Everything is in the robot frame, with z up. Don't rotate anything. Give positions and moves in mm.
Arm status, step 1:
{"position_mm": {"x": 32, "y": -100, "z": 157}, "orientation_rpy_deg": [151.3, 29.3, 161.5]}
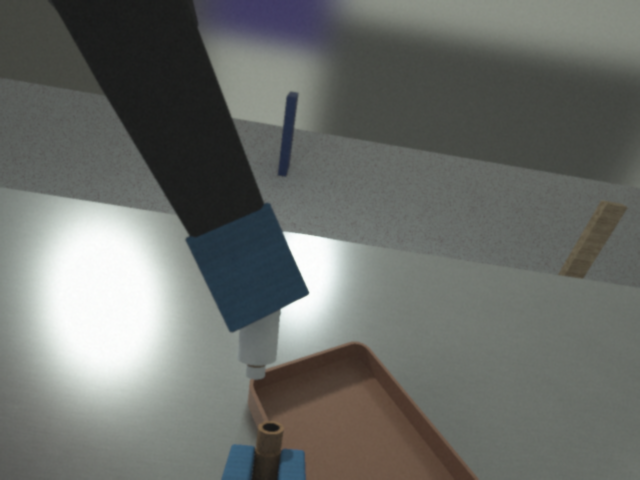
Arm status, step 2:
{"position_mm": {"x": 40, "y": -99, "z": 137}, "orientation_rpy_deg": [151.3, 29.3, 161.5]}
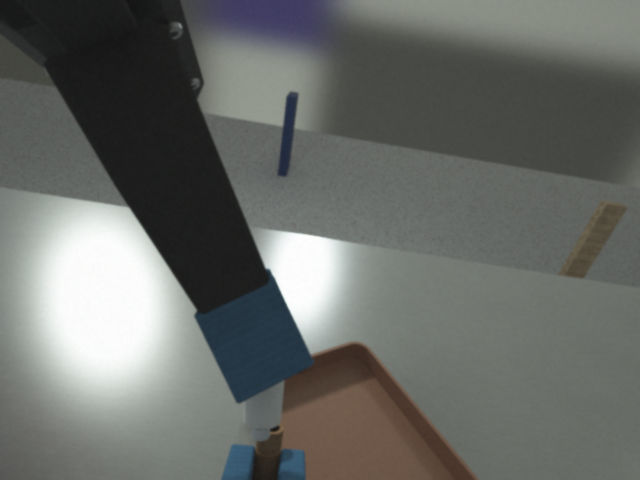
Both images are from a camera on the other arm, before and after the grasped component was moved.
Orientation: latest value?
[151.3, 29.3, 161.5]

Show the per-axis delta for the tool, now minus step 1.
{"x": 8, "y": 1, "z": -20}
